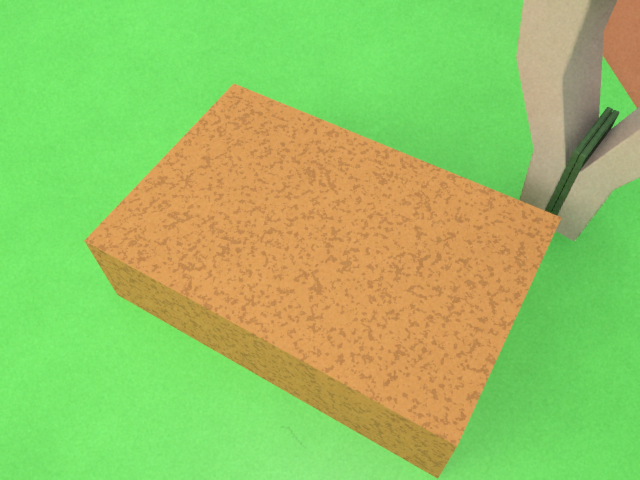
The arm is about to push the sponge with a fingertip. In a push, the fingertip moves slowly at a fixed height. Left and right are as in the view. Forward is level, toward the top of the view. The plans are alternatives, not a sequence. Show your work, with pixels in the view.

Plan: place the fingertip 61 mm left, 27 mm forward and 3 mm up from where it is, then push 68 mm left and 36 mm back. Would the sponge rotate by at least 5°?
Center of mass: (324, 258)
Path: (372, 139) to (166, 224)
Looking along the push, its line passes 40 mm right of the center of mass.
Pushing on the right turns it counterclockwise.
Answer: Yes.

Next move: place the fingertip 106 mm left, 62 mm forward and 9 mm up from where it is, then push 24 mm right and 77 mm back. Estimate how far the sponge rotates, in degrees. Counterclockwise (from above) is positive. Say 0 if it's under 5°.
Center of mass: (324, 258)
Path: (249, 61) to (311, 227)
The line of the push goes through the center of mass.
The fingertip meets that side 48° from head-on, so it slides along it, and the force ends up right of the center of mass.
That turns it counterclockwise.
Answer: 13

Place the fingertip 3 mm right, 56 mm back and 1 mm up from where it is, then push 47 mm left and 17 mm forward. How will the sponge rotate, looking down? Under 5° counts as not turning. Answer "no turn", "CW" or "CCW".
Center of mass: (324, 258)
Path: (615, 360) to (440, 309)
The line of the push goes through the center of mass.
That leaves almost no lever to turn it.
Answer: no turn
